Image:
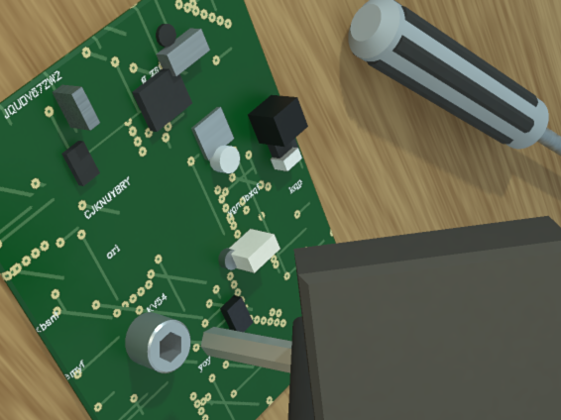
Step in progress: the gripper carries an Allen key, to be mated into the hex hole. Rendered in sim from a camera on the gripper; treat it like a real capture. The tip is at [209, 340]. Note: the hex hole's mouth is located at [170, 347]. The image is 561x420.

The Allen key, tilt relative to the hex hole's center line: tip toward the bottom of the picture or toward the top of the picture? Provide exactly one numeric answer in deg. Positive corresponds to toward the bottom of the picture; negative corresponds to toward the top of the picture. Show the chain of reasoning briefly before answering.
Tip at [209, 340]
10 mm back along its center line: [246, 348]
If it were straight, that would be at [241, 352]
The difference has a component of 5.3 px toward the top of the picture
At about 5.02 px/mm, that's 5.3 / 5.02 = 1.1 mm
Its rear end leans asin(1.1 / 10) = 6° that way, so its tip points toward the bottom of the picture
=> 6
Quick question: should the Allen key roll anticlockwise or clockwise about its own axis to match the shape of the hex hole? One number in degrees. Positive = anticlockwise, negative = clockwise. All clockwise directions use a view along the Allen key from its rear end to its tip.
20
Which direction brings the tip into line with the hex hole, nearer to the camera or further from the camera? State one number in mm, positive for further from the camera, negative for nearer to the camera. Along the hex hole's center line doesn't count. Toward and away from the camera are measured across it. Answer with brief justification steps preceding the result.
Tip at [209, 340], hex hole at [170, 347]
Gap along the axis ≈ 10.4 mm
Pushed straight in, it lands at [177, 329]
Its miss has a component of 0.8 px further from the camera
Scale that way ≈ 3.54 px/mm
Offset = 0.8 / 3.54 = 0.2 mm
=> -0.2
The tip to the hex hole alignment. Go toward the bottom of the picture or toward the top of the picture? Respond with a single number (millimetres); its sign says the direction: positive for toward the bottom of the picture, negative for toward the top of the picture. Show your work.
Tip at [209, 340], hex hole at [170, 347]
Gap along the axis ≈ 10.4 mm
Pushed straight in, it lands at [177, 329]
Its miss has a component of 18.6 px toward the top of the picture
Scale that way ≈ 4.71 px/mm
Offset = 18.6 / 4.71 = 3.9 mm
=> 3.9
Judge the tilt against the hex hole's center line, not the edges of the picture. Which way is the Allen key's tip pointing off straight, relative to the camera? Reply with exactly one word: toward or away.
toward
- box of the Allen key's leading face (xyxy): [199, 327, 218, 354]
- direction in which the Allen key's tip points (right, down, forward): [-0.75, -0.16, 0.64]
